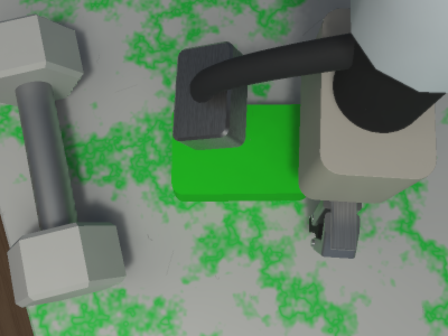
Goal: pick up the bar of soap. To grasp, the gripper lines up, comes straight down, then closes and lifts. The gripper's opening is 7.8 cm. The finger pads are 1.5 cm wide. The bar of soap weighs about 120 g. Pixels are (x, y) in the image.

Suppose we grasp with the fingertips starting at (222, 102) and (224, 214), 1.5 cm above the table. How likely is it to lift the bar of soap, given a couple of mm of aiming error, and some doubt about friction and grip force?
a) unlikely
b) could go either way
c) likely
c
